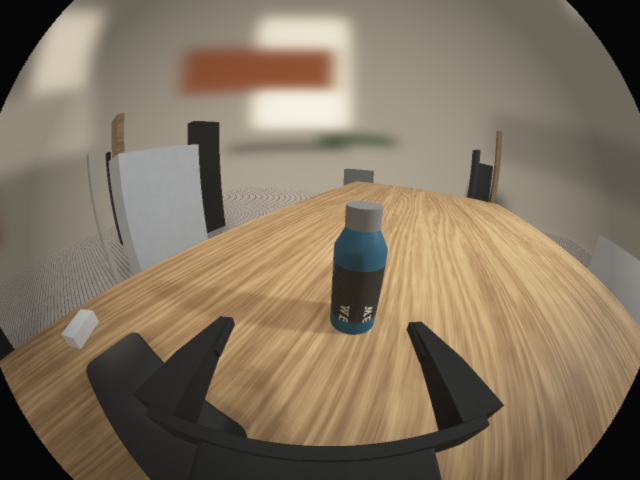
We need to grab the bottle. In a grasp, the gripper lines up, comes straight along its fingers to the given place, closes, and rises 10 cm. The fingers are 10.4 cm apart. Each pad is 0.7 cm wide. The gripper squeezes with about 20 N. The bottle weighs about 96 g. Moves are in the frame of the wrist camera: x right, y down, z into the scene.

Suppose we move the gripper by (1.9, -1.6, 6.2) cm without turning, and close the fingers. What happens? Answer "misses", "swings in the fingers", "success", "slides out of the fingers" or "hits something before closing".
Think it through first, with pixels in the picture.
Open fingertips: (281, 278) and (401, 279)
Their height above the table: 4.6 cm
Way in: clear.
The fingers overlap it by 2.0 cm from their tips.
Width at the pads: 4.2 cm
Once gripped, the pads press on it about 5° from head-on.
Weight: about 96 g
Center of mass: (357, 277)
The pads can hold that.
Answer: success

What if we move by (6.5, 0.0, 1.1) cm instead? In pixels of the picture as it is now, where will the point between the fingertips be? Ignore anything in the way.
(418, 315)

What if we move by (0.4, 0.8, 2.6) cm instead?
(325, 323)

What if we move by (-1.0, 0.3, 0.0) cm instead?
(302, 332)

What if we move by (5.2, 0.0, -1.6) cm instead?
(417, 333)
